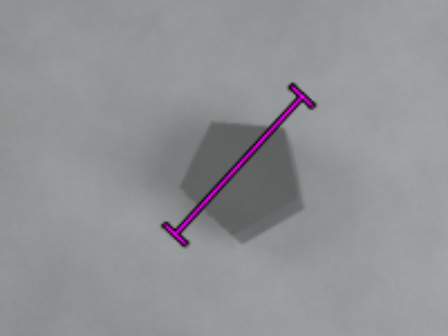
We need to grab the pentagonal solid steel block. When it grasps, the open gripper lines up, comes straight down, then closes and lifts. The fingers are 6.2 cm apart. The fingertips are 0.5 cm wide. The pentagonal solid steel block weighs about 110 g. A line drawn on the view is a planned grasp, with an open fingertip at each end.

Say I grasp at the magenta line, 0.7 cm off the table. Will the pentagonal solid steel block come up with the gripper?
Yes
